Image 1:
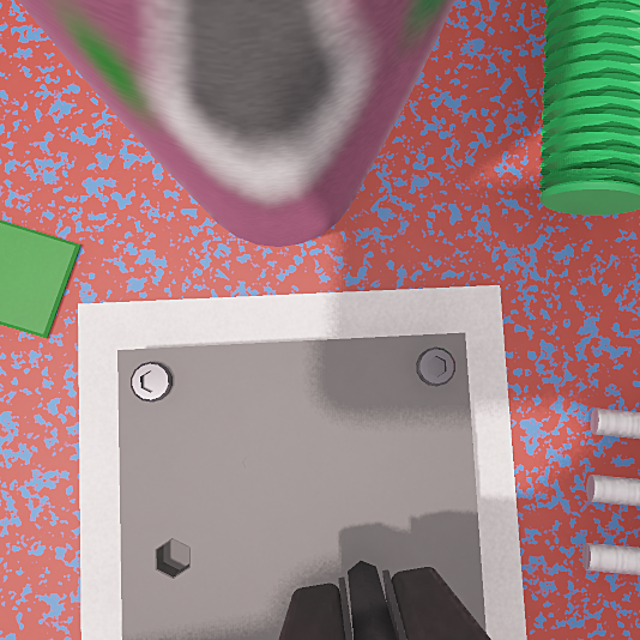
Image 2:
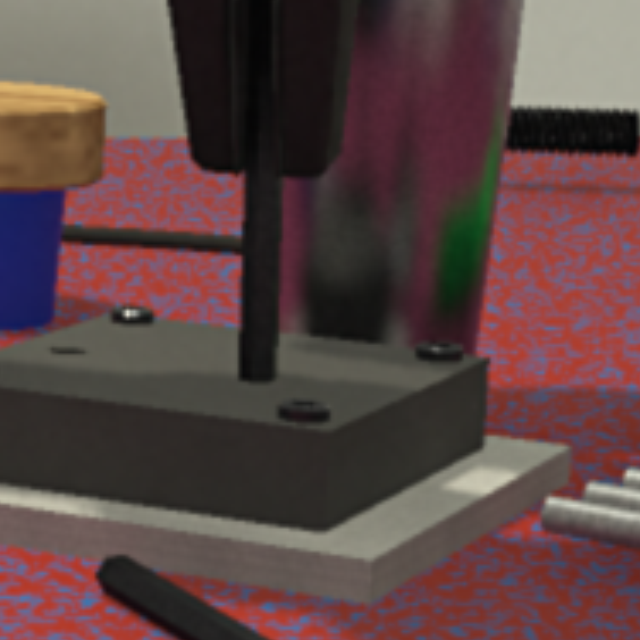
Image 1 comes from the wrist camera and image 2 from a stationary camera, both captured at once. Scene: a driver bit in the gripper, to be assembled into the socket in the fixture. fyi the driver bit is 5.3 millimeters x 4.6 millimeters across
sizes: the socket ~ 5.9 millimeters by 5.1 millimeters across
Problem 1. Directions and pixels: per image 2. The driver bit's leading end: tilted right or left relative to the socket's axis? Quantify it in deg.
Right, 1°
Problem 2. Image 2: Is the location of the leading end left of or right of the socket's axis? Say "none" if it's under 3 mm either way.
Right
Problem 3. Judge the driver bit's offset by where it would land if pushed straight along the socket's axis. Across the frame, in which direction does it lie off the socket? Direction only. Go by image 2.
right
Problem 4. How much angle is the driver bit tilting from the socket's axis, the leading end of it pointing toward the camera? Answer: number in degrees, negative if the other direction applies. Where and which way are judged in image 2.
+1
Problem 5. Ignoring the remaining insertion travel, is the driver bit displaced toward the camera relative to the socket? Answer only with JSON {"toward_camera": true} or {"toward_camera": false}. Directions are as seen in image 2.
{"toward_camera": true}
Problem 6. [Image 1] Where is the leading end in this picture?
(363, 577)
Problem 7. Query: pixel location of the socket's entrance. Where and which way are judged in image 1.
(172, 558)
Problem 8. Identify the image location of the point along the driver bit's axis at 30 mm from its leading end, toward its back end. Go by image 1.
(371, 621)
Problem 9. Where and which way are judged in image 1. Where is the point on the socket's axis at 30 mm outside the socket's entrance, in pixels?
(133, 601)
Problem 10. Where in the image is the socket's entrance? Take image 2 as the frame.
(67, 350)
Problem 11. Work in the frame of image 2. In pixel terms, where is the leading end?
(257, 380)
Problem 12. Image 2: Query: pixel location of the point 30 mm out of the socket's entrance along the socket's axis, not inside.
(77, 135)
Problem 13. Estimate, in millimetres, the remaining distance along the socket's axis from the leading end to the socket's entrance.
0 mm
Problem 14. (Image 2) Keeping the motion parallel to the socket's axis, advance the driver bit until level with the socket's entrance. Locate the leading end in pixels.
(257, 381)
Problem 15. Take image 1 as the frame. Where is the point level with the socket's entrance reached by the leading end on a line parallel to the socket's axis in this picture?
(362, 576)
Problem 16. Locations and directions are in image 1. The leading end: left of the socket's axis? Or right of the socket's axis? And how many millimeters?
Right, 30 mm
